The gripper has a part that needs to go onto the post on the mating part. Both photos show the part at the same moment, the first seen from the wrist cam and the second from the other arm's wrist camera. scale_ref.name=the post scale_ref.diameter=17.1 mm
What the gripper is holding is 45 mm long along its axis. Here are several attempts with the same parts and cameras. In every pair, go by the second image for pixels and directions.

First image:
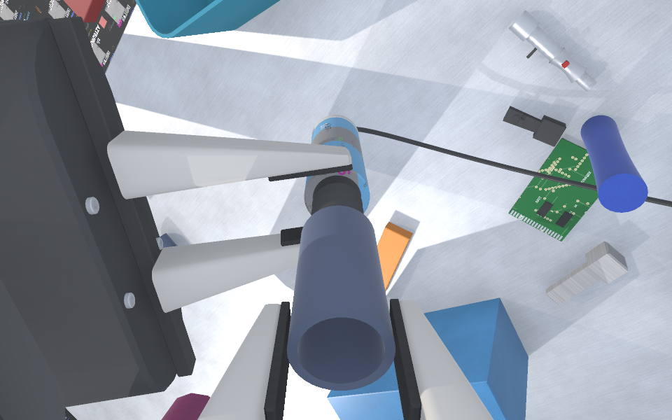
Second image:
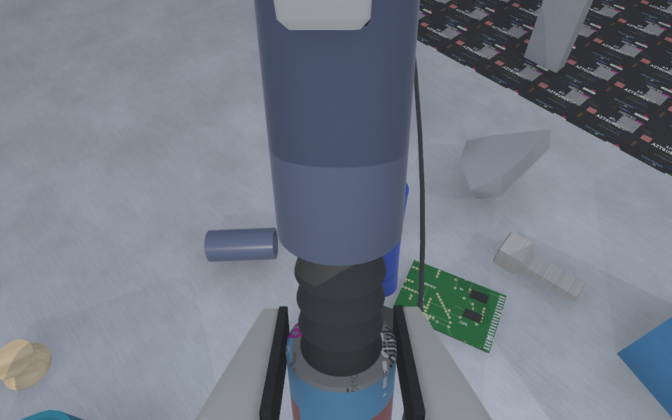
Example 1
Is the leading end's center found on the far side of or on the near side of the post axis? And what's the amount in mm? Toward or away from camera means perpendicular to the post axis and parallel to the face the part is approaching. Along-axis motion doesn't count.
0.0 mm
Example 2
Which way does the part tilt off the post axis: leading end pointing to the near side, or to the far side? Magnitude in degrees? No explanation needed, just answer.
0°
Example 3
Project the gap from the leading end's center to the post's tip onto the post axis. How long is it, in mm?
2.7 mm

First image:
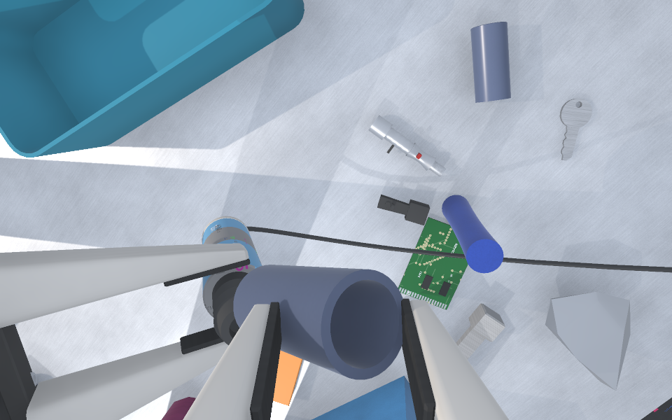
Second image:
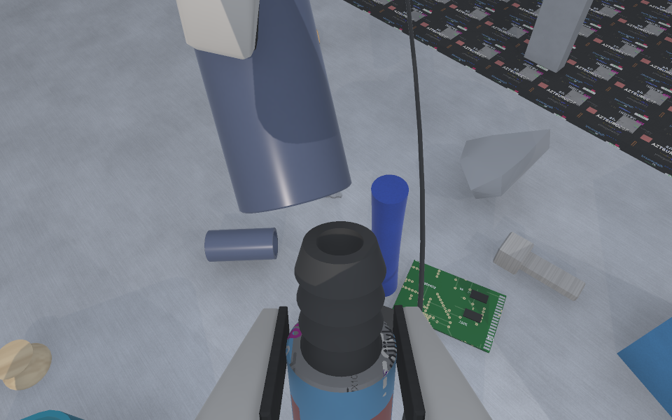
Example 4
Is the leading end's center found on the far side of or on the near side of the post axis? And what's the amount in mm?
far side, 8.8 mm
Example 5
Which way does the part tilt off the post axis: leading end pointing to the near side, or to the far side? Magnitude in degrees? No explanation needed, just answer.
near side, 21°
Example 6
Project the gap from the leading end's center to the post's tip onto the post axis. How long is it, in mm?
4.4 mm
